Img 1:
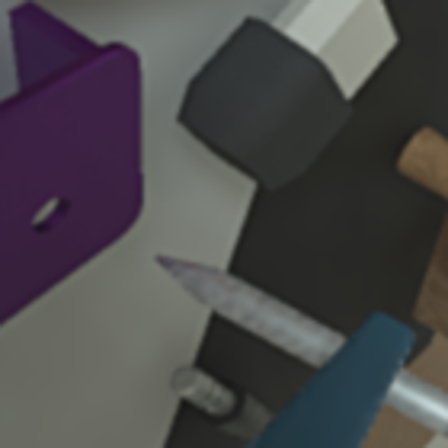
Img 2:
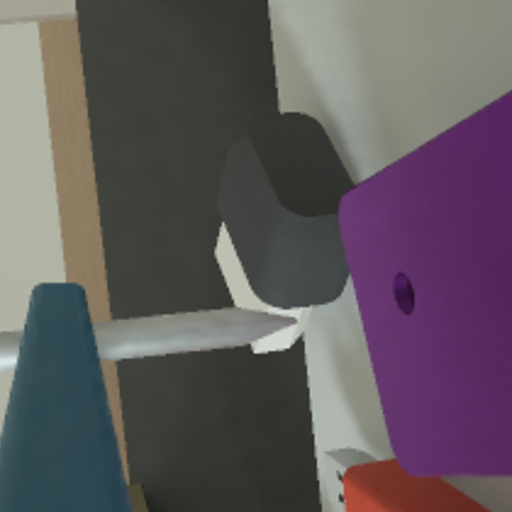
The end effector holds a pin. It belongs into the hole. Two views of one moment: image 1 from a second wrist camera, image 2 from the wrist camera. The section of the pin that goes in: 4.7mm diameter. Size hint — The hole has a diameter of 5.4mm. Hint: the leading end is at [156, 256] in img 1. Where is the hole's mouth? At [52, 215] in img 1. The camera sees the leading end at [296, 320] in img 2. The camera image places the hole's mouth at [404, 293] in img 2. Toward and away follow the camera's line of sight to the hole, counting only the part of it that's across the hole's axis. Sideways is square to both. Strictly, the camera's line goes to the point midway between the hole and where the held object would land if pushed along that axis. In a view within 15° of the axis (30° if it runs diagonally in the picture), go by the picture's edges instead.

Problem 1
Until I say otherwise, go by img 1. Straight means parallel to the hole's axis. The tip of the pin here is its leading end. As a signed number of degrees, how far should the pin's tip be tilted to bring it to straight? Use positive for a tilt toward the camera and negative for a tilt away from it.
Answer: -5°
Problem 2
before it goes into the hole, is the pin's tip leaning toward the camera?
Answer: yes
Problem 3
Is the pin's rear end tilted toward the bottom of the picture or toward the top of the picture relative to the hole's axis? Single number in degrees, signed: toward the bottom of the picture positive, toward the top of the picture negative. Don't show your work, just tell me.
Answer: -4
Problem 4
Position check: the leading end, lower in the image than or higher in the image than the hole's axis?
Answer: higher
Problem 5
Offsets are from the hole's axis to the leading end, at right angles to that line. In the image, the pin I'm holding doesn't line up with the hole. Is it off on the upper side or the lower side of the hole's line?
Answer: upper
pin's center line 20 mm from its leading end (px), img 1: [297, 333]
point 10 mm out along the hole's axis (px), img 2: [329, 304]
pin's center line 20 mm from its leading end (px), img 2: [137, 337]
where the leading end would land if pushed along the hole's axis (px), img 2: [398, 305]
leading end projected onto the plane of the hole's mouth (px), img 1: [67, 198]
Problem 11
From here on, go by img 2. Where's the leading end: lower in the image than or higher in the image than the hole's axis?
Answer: lower
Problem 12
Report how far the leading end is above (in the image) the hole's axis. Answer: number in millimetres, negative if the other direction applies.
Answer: -1
